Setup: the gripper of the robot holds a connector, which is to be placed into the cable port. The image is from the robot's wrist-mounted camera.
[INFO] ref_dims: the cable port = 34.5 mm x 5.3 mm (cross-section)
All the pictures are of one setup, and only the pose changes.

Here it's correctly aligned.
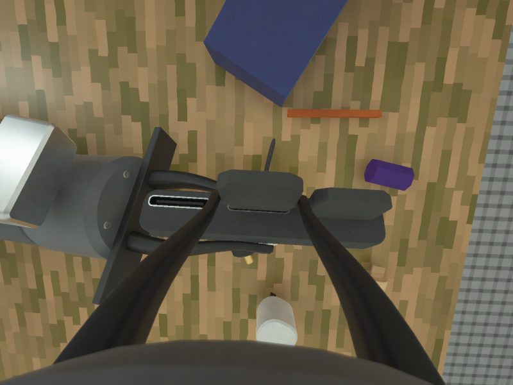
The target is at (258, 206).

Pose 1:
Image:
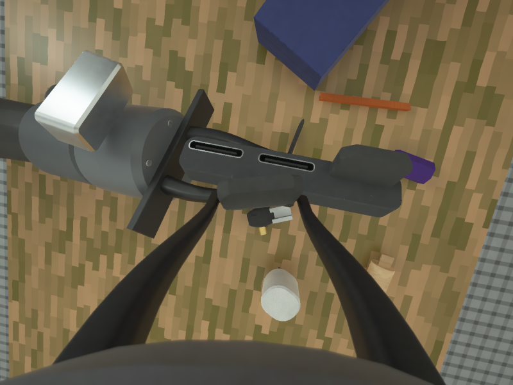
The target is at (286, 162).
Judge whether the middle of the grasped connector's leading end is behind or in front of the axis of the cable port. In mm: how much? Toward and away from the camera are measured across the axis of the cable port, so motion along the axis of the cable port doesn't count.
31 mm in front

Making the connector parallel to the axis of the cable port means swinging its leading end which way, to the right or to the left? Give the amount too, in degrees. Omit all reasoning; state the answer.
2.1° right
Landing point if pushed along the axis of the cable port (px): (258, 205)

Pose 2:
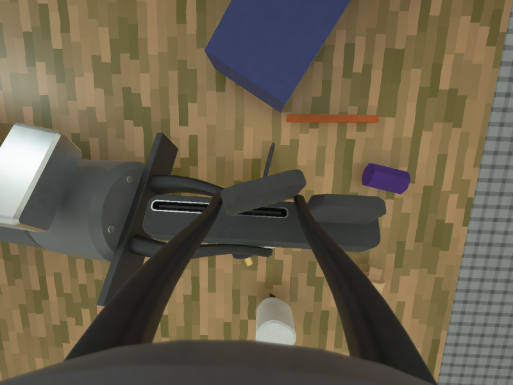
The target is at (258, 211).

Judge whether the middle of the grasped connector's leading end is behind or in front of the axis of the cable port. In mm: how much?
2 mm behind

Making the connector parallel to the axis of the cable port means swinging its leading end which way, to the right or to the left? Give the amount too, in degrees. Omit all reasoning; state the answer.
4.0° right
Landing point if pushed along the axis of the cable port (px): (258, 207)

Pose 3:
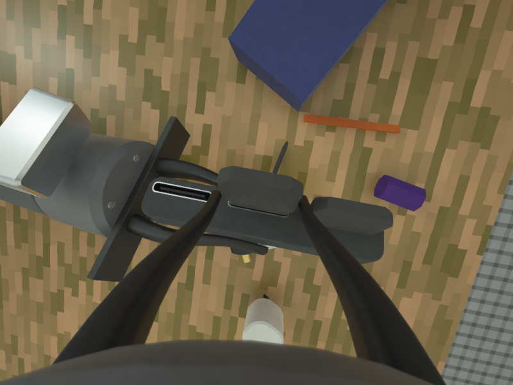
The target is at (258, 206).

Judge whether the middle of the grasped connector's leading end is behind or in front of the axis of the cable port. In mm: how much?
0 mm

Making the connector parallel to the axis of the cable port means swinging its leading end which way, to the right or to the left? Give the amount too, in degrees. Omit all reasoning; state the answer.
0.0°
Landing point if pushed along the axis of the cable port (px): (258, 206)

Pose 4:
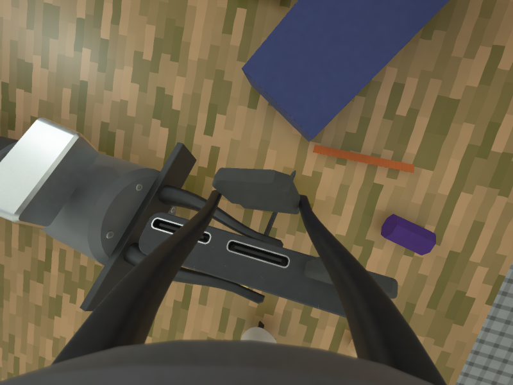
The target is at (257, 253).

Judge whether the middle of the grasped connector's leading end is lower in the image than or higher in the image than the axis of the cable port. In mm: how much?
25 mm higher

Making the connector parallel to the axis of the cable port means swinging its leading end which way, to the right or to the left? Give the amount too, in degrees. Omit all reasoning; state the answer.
20.4° left
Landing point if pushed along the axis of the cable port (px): (269, 211)

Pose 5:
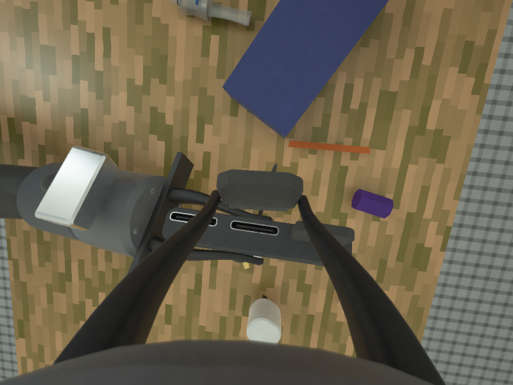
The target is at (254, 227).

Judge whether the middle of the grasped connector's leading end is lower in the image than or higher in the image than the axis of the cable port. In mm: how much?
3 mm higher

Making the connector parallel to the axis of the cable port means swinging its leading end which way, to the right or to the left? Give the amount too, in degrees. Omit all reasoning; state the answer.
0.0°
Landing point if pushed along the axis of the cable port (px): (257, 224)

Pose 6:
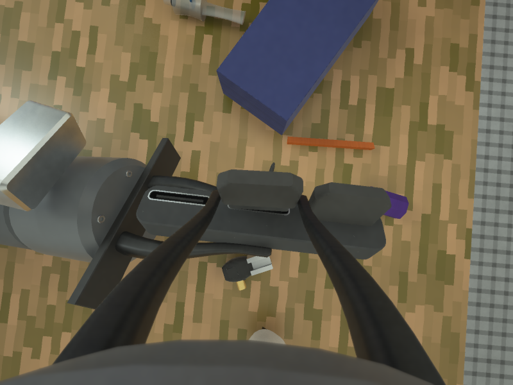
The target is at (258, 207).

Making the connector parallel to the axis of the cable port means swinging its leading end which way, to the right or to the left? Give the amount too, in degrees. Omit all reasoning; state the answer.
1.3° left
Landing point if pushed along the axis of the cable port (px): (258, 207)

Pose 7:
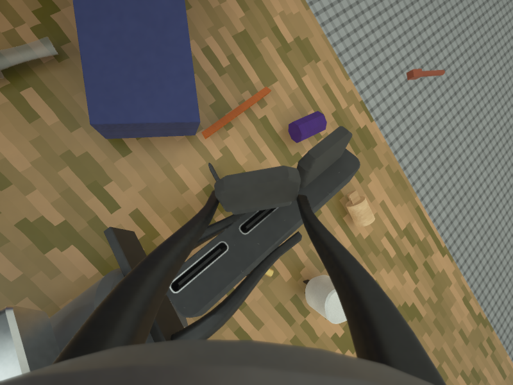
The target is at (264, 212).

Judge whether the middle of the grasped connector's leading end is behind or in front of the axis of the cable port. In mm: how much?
2 mm behind

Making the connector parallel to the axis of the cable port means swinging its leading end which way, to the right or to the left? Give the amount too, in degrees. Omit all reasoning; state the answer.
4.1° left
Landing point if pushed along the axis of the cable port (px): (261, 209)
